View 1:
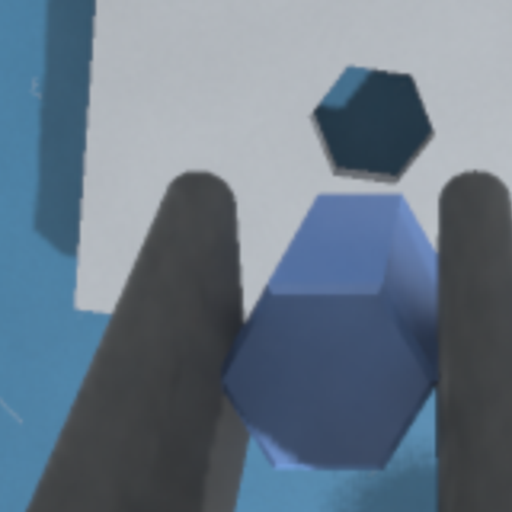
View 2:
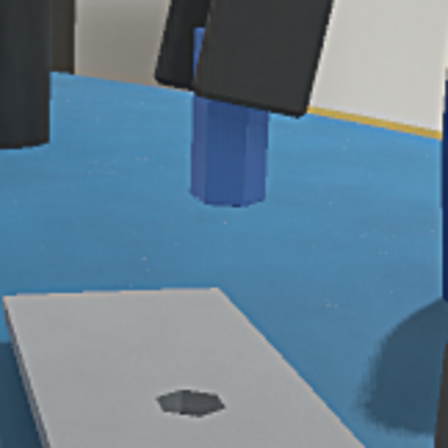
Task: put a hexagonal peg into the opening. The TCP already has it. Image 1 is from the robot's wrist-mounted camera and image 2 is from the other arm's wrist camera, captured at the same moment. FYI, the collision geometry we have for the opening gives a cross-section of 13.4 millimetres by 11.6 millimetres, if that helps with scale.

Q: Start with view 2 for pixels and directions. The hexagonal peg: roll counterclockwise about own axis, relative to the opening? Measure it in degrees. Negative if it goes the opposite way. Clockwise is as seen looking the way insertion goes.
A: 8
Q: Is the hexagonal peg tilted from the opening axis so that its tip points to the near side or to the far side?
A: Far side
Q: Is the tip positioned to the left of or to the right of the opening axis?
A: Right
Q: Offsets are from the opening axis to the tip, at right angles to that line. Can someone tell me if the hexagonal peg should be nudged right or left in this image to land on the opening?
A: It should be nudged left.
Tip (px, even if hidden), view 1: (361, 263)
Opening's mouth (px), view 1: (372, 125)
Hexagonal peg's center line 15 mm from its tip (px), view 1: (346, 313)
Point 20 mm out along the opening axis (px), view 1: (366, 159)
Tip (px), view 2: (227, 199)
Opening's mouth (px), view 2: (190, 402)
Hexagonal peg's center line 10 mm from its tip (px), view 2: (229, 142)
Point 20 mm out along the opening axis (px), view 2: (195, 297)
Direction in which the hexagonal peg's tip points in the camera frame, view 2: [-0.02, 0.88, 0.47]
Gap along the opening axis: 37 mm
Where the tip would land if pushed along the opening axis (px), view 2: (216, 399)
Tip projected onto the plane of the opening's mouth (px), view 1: (373, 174)
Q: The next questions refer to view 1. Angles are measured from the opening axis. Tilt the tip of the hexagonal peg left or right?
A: Left
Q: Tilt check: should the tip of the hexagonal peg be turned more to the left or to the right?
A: left
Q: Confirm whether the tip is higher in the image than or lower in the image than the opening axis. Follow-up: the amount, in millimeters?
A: 5 mm lower
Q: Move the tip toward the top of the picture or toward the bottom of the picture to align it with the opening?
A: Up
